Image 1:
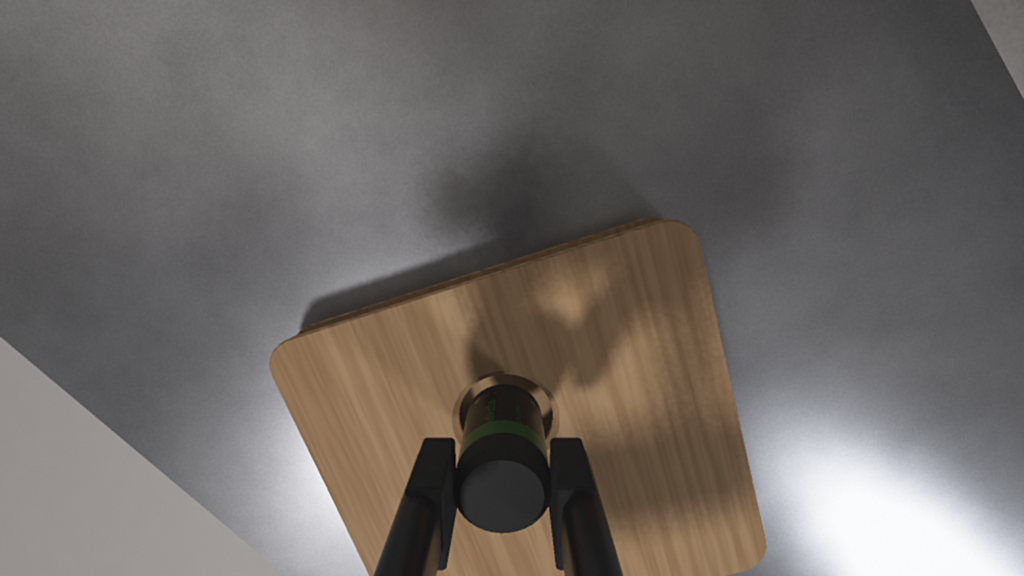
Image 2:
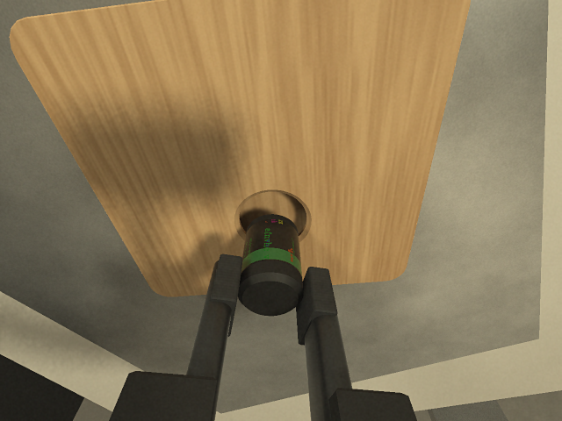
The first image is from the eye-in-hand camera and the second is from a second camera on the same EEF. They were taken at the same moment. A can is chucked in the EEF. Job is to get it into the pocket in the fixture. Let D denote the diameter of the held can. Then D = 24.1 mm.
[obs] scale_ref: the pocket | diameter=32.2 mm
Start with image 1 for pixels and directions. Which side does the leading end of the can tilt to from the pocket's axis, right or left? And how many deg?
0 degrees
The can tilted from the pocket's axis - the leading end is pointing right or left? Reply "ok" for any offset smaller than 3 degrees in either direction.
ok
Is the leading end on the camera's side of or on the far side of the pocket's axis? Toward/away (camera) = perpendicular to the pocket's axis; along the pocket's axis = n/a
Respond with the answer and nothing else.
camera's side
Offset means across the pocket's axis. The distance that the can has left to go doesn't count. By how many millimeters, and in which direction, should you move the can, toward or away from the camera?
3.6 mm away from the camera
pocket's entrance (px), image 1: (505, 420)
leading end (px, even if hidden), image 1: (504, 415)
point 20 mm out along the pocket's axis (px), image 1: (504, 458)
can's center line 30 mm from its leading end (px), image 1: (502, 476)
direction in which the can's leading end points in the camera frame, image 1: [0.00, -0.22, 0.98]
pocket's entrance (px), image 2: (273, 222)
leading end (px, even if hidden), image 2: (272, 232)
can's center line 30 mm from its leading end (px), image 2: (270, 283)
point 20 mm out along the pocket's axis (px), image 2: (272, 252)
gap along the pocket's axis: 0.0026 m
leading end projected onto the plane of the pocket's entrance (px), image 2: (272, 228)
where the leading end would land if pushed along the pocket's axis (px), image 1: (504, 411)
